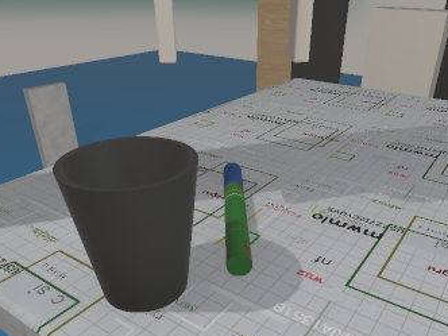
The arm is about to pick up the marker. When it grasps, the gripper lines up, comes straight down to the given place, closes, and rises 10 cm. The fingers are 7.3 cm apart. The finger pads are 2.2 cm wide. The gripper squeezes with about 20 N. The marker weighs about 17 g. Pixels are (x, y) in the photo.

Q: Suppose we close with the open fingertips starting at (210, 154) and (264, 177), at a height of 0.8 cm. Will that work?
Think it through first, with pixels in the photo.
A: Way in: clear.
The fingers overlap it by 0.8 cm from their tips.
They only catch its edge, so the first finger pushes it aside.
Answer: No
